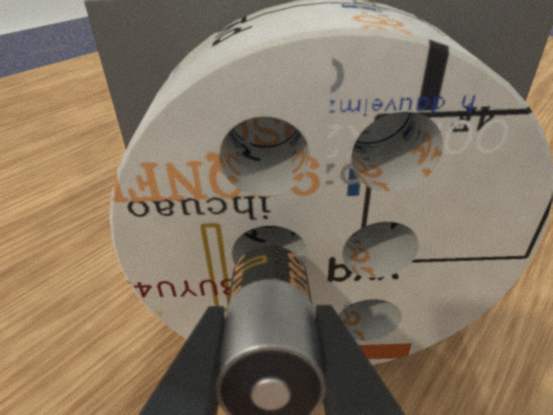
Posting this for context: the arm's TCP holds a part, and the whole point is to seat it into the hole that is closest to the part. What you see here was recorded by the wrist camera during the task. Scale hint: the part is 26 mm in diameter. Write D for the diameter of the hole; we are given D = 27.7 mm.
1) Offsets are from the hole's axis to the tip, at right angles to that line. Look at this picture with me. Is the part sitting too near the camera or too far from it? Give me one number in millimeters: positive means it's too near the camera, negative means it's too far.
-1 mm

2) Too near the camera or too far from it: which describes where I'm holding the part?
Too far from it.

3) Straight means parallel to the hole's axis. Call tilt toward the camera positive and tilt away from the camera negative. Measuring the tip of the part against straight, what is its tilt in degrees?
-16°

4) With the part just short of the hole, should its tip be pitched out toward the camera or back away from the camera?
Out toward the camera

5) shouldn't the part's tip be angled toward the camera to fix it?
yes
